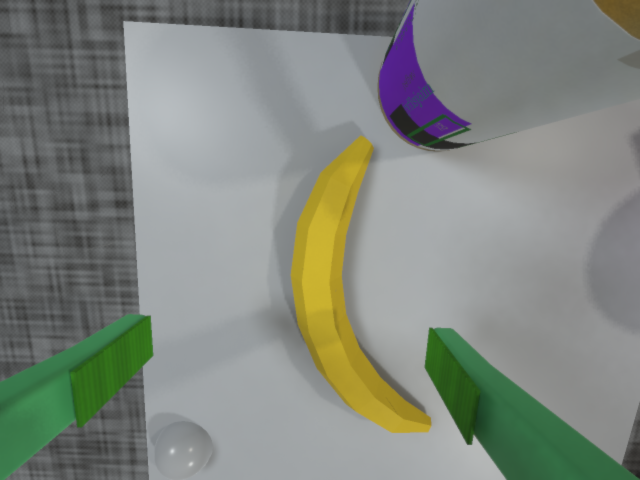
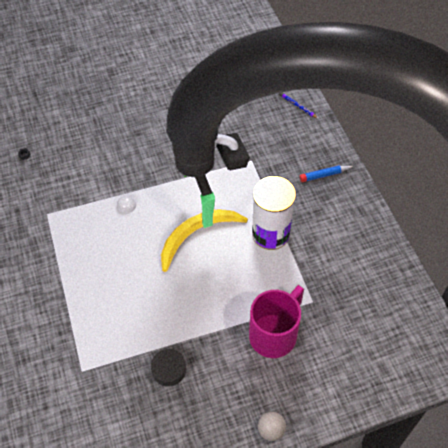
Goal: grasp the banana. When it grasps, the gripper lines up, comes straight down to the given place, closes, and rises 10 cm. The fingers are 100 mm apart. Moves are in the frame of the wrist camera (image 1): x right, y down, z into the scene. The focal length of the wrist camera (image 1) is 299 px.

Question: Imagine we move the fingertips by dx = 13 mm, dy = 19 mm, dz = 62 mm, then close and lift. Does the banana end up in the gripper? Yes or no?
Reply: Yes

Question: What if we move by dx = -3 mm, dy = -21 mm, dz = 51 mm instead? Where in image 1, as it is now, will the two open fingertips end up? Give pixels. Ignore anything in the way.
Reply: [199, 266] and [386, 274]

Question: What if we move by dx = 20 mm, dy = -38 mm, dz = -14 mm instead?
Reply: [192, 231] and [505, 244]

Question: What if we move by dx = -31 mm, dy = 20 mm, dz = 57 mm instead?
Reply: [154, 339] and [334, 347]

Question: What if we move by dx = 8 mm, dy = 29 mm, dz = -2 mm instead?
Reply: [171, 417] and [449, 430]
